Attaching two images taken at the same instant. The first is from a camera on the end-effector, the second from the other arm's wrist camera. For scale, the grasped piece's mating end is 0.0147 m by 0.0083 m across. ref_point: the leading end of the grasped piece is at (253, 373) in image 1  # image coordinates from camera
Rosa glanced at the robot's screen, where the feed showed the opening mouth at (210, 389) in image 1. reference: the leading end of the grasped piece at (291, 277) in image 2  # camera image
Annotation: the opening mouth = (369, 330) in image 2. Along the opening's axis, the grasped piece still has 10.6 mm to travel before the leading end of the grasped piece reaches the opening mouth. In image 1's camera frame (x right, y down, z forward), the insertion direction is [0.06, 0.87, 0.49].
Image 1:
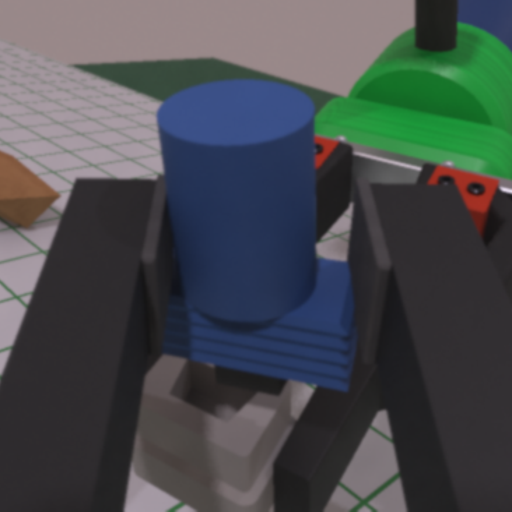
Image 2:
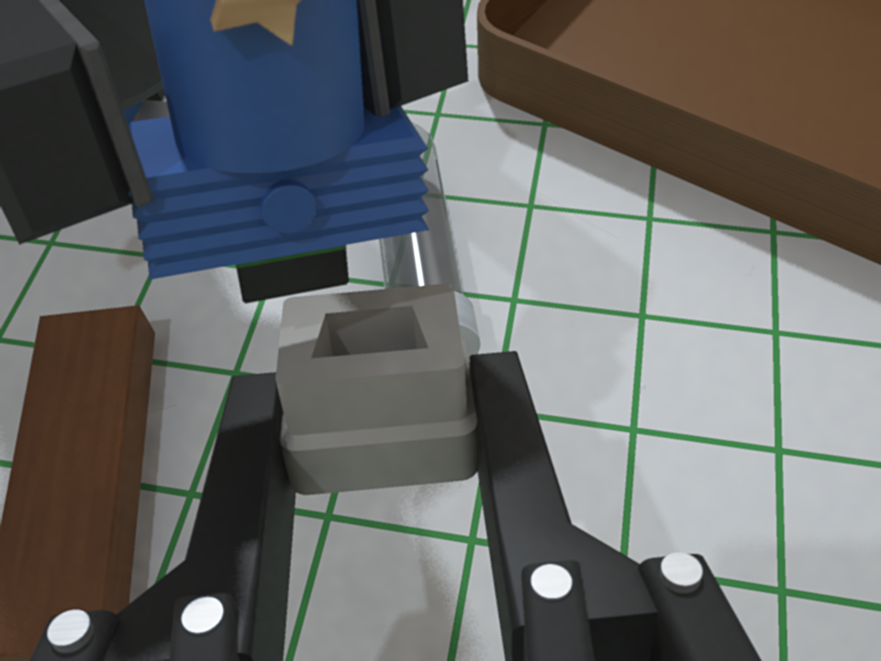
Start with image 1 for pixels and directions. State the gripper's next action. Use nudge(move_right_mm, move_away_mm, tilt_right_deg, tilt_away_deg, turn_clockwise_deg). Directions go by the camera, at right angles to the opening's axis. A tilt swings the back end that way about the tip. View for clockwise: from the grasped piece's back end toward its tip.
nudge(-8.2, 5.4, 2, -1, 13)
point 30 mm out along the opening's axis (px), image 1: (203, 273)
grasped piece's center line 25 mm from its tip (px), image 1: (245, 265)
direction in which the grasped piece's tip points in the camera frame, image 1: [0.10, 0.88, 0.47]
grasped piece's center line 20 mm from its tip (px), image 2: (273, 149)
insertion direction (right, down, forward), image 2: [0.05, 0.76, 0.64]
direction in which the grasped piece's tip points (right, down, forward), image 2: [0.00, 0.77, 0.64]
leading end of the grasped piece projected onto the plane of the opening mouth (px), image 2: (303, 335)
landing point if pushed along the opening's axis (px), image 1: (254, 412)
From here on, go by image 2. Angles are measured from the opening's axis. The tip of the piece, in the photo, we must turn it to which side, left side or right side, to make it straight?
right
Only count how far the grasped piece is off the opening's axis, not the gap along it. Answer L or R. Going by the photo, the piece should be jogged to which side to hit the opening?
R
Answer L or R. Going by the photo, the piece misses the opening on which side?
L
